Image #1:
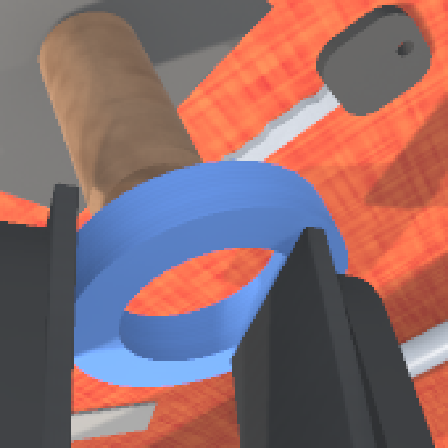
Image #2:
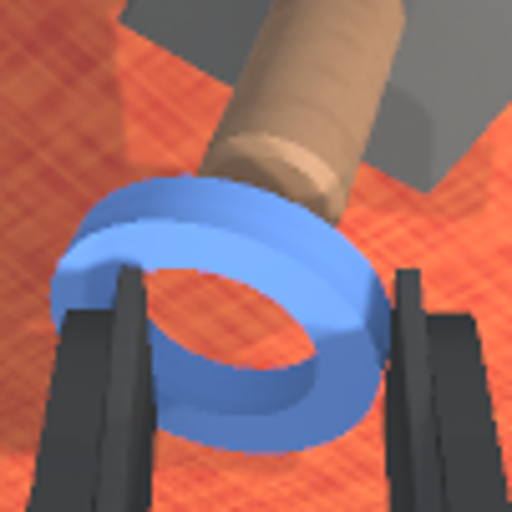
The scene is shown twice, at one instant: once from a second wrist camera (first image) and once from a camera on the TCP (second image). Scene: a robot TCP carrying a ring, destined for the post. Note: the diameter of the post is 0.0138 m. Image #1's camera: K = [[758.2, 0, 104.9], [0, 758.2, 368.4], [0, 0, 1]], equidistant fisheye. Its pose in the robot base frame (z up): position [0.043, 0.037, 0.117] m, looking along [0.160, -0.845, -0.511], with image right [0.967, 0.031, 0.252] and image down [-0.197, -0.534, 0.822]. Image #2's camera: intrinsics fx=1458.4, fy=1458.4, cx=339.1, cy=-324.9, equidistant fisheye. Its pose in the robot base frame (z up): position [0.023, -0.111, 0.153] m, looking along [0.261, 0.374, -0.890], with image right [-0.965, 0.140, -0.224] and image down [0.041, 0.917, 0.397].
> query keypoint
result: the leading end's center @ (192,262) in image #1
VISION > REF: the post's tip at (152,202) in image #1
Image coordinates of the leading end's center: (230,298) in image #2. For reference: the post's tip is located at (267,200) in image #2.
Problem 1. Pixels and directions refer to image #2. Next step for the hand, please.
Swing the ring's tail end 2° away from the camera, pivoting on its leading end. Move the ring 2.0 mm towards the camera. Then push it straight on.
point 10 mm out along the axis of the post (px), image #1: (181,270)
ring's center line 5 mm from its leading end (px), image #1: (208,302)
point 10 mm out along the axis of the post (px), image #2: (236,279)
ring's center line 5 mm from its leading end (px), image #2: (213,339)
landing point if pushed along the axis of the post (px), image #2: (263,215)
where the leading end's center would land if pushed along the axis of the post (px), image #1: (160,189)
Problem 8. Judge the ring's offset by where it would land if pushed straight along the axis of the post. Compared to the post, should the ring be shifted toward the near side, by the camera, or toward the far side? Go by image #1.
Toward the far side, 1.5 mm.
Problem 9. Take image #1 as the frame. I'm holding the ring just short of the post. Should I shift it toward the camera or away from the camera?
I should shift it away from the camera.
